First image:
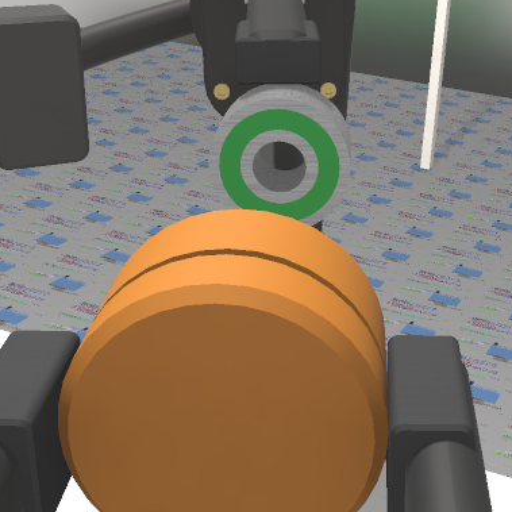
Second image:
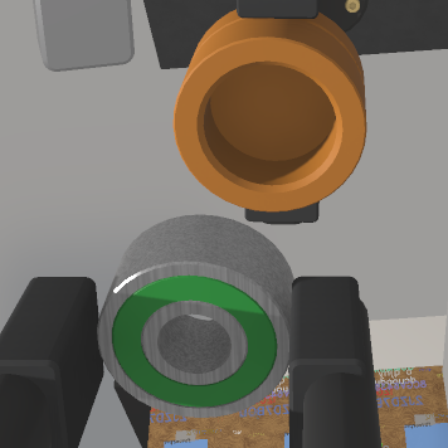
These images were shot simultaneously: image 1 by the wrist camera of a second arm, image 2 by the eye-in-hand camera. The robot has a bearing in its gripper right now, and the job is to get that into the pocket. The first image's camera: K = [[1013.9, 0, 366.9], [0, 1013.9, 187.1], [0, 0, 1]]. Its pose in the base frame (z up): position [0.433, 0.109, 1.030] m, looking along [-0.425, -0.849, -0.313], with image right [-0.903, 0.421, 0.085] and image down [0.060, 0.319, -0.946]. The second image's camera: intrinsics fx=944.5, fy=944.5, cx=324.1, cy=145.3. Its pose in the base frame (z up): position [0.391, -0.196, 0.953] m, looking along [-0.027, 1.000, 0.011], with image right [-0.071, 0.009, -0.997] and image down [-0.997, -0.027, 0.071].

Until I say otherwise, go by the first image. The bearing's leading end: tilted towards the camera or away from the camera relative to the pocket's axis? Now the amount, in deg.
0°
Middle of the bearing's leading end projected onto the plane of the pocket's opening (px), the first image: (245, 302)
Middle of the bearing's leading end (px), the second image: (206, 292)
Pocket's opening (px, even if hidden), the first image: (245, 338)
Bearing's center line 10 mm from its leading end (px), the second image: (196, 335)
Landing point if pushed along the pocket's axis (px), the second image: (242, 130)
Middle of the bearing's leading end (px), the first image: (279, 167)
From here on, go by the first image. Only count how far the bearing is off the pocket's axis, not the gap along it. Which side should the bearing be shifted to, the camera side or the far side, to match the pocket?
The far side, 5 mm.
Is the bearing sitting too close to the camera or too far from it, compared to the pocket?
Too close
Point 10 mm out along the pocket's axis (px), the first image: (253, 304)
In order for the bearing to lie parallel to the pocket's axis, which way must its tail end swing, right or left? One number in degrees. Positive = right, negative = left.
0
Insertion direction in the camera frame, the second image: [0.02, -0.45, 0.89]
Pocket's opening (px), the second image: (269, 129)
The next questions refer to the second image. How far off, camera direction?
1 mm too far from the camera.
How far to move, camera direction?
1 mm toward the camera.
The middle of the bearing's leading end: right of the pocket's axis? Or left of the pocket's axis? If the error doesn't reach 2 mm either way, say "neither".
Left
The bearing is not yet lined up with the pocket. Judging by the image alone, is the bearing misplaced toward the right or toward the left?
Toward the left
